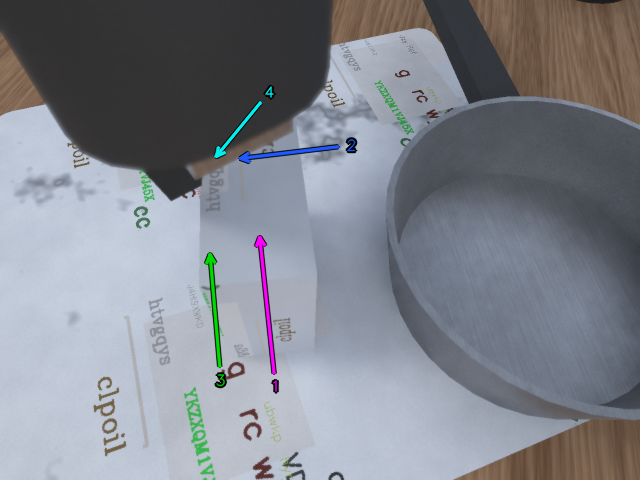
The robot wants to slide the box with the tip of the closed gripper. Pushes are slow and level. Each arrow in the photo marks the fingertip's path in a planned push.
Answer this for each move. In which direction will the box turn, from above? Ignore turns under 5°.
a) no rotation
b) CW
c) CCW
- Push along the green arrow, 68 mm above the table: b
